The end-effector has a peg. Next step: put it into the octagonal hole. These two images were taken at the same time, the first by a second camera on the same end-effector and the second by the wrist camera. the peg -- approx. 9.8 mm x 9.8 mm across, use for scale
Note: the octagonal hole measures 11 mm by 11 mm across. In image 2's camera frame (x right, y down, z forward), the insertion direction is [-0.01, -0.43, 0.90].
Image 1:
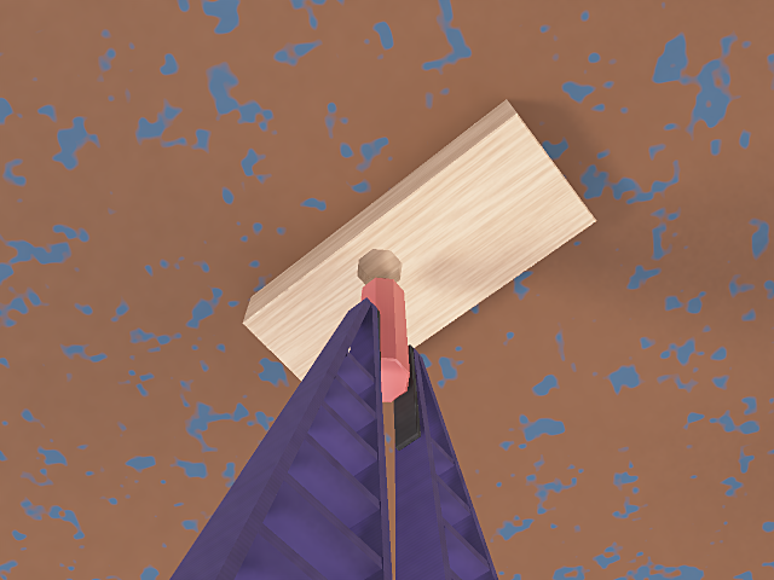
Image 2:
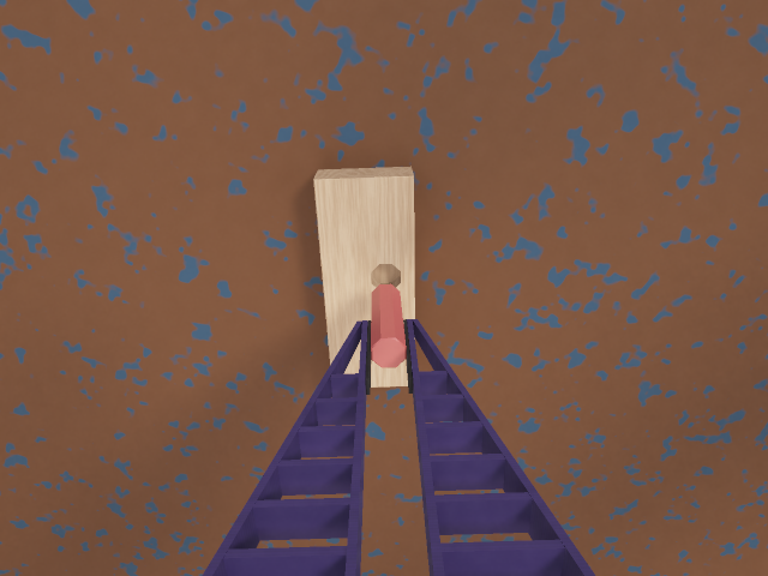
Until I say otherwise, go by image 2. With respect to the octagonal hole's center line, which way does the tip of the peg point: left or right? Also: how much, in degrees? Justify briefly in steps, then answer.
Tip at (385, 296)
30 mm back along its center line: (388, 341)
If it were straight, that would be at (387, 342)
The difference has a component of 0.7 px right
At about 3.42 px/mm, that's 0.7 / 3.42 = 0.2 mm
Its back end leans asin(0.2 / 30) = 0° that way
So: 0°
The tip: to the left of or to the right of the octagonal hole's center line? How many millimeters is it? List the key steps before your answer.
Tip at (385, 296), octagonal hole at (386, 277)
Gap along the axis ≈ 15.1 mm
Pushed straight in, it lands at (385, 278)
Its miss has a component of 1.0 px left
Scale that way ≈ 2.69 px/mm
Offset = 1.0 / 2.69 = 0.4 mm
So: 0.4 mm left
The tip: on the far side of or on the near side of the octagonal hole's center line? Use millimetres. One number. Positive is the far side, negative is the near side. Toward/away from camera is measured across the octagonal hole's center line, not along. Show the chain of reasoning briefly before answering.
Image 2: tip at (385, 296), octagonal hole at (386, 277)
Image 1: tip at (382, 296), octagonal hole at (379, 269)
Let g be the gap along the axis, d the offset away from image 2's camera, and s the offset to the right in image 2
s ≈ -0.4 mm
In image 2 it looks 6.5 mm out along the axis: 0.41 g + 0.91 d = 6.5
In image 1 it looks 6.3 mm out along the axis: 0.41 g - 0.57 d - 0.71 s = 6.3
Solving: g = 15.1 mm, d = 0.3 mm
So: 0.3
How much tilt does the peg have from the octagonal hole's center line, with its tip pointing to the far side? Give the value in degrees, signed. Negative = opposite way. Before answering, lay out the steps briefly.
Tip at (385, 296)
30 mm back along its center line: (388, 341)
If it were straight, that would be at (387, 342)
The difference has a component of 0.0 px to the near side
At about 2.94 px/mm, that's 0.0 / 2.94 = 0.0 mm
Its back end leans asin(0.0 / 30) = 0° that way
So: 0
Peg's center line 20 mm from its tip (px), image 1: (382, 338)
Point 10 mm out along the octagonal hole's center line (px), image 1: (379, 286)
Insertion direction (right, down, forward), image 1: [-0.01, -0.42, 0.91]
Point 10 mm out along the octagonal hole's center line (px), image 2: (386, 289)
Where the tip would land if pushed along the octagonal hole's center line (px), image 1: (381, 269)
